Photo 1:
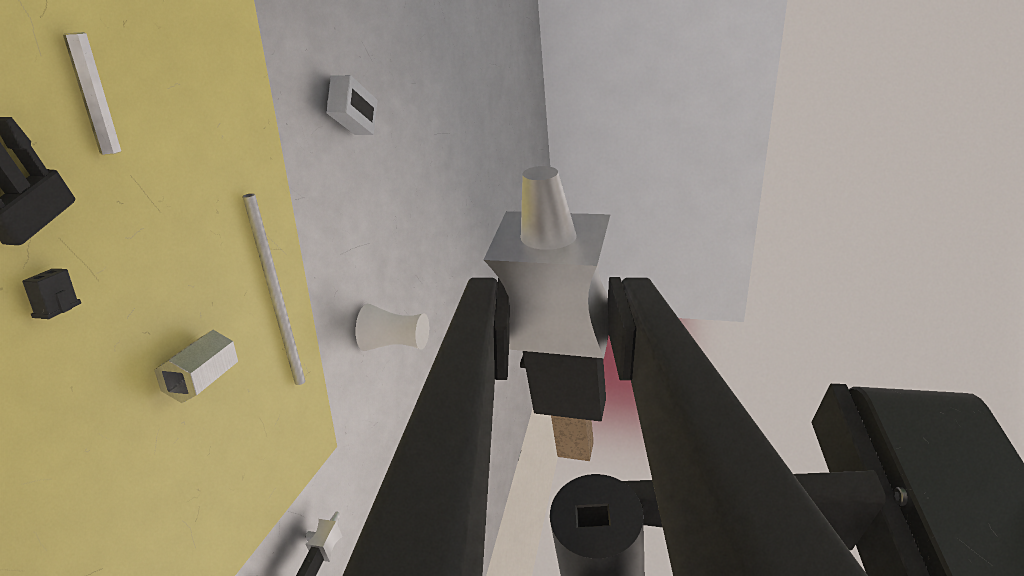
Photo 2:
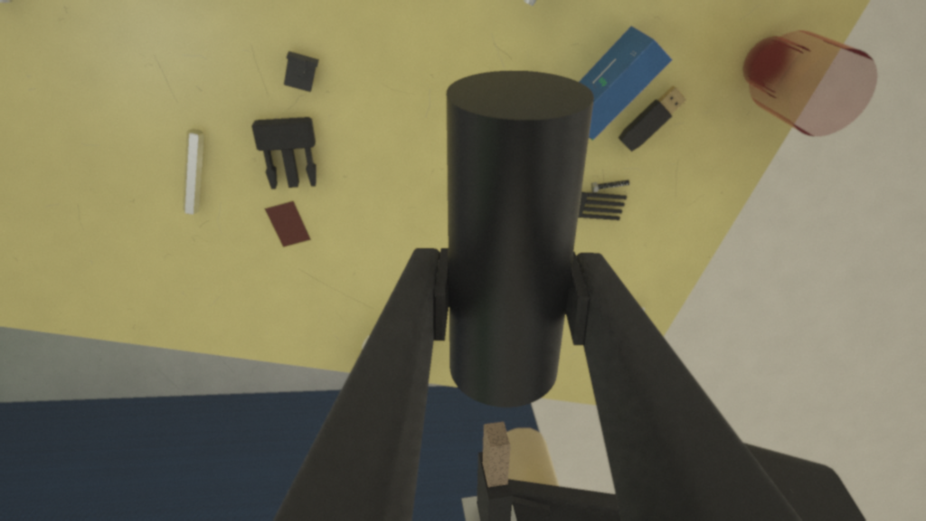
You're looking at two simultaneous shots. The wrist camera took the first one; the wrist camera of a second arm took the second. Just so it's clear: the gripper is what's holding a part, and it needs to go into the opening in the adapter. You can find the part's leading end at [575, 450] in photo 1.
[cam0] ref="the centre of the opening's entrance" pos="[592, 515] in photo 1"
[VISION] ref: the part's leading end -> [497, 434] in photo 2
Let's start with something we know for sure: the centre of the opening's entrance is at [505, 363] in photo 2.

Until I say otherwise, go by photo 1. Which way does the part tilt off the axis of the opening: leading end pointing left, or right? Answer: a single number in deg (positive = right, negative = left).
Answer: -0.1
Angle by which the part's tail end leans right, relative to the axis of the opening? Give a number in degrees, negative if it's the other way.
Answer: 0.1
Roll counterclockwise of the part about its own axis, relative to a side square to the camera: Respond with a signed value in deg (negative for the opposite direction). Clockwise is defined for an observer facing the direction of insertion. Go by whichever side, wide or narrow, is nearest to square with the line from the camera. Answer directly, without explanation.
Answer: -16.8
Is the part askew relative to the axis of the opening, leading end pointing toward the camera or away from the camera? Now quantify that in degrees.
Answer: 0.0 degrees
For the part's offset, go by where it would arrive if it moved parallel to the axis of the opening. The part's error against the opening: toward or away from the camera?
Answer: Away
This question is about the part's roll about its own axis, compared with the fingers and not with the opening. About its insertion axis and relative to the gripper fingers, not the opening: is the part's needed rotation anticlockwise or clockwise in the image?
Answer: anticlockwise
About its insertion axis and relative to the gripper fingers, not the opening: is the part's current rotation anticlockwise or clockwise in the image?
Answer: clockwise
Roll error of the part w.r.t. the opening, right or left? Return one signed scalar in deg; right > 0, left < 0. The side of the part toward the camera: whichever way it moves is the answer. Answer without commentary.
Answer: -13.9
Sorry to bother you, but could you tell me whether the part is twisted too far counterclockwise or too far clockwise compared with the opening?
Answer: Clockwise
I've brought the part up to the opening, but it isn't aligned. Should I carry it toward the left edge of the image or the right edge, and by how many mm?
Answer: The right edge, 2.2 mm
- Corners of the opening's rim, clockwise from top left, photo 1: [576, 506], [607, 504], [609, 524], [578, 526]
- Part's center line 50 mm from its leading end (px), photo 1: [555, 288]
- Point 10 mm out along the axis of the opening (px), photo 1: [590, 493]
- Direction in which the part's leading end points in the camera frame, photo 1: [0.14, 0.76, 0.64]
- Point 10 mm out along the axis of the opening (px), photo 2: [503, 394]
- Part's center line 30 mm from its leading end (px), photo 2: [493, 503]
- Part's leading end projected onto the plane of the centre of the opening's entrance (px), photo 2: [501, 356]
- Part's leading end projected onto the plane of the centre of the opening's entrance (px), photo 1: [583, 512]
